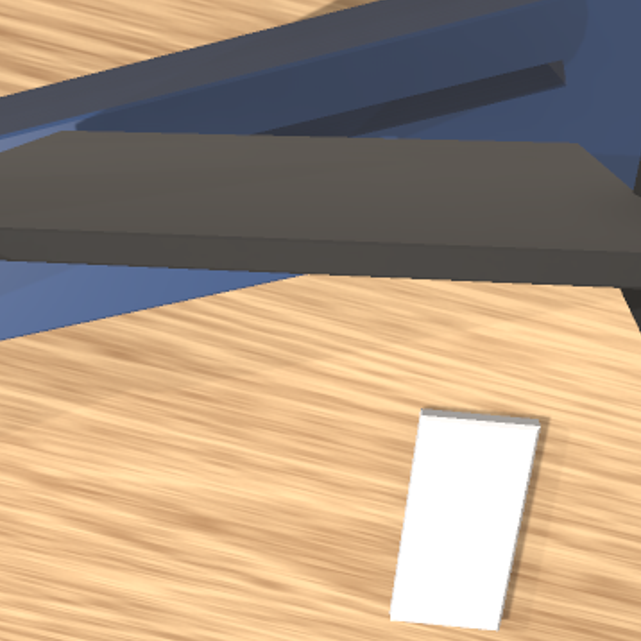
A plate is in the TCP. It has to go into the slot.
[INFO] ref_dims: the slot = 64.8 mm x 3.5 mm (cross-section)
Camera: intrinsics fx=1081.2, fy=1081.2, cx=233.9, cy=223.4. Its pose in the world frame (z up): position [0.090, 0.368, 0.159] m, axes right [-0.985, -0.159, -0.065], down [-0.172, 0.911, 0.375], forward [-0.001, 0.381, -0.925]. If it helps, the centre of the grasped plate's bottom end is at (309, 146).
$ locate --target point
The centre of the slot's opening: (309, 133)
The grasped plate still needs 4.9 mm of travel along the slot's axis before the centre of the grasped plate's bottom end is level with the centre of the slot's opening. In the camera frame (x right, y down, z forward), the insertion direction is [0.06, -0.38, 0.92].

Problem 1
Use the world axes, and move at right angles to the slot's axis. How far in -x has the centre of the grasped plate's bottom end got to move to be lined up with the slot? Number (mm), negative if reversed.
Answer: 0
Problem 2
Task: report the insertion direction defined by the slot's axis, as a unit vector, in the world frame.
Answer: [0.00, 0.00, -1.00]
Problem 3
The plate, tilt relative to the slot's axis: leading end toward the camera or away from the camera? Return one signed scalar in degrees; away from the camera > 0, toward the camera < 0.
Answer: 11
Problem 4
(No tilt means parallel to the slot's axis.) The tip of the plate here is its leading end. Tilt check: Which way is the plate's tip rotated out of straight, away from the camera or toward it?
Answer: The tip is rotated 11° away from the camera.
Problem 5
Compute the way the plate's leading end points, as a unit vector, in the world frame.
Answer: [-0.13, 0.16, -0.98]
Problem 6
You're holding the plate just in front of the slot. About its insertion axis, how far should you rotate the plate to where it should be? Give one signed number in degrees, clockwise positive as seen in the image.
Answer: -14°
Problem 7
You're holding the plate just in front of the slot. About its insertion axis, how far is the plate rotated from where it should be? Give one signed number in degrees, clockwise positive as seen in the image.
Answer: +14°
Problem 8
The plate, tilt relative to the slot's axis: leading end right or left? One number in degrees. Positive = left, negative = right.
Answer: -5
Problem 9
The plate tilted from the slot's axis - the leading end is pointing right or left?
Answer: right
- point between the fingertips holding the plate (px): (255, 191)
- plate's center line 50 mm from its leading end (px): (250, 226)
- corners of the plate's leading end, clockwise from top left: (63, 130), (574, 142), (573, 163), (64, 149)
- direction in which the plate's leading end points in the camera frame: [0.16, -0.20, 0.97]
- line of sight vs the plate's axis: 9°
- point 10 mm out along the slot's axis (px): (309, 158)
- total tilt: 12°
